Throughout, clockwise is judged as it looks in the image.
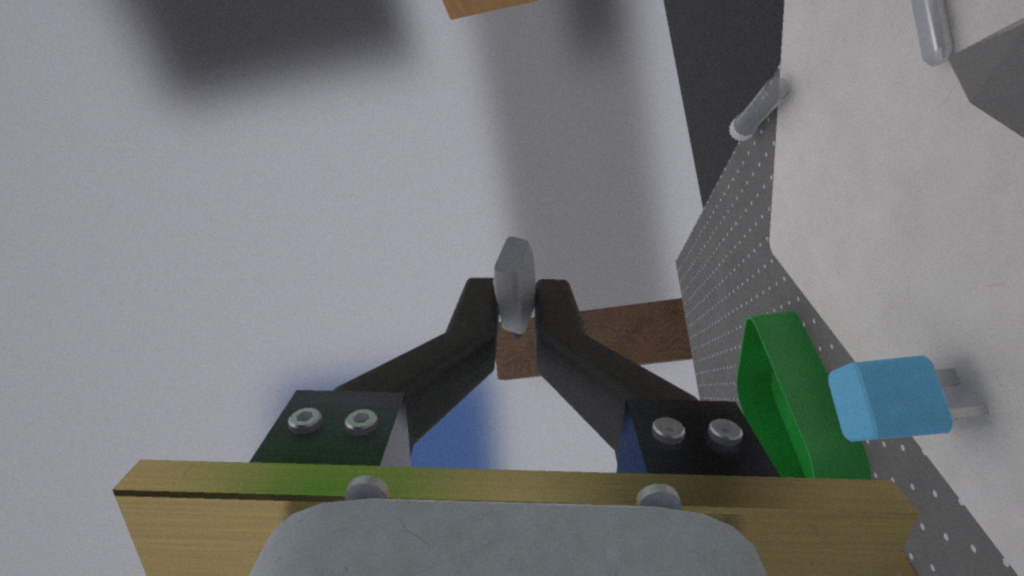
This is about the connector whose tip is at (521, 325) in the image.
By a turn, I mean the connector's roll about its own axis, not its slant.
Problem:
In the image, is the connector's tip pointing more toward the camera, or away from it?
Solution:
Away
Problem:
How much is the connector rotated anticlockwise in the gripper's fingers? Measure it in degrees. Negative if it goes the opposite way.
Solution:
-19
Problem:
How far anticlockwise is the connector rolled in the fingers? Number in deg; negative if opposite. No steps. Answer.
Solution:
-19
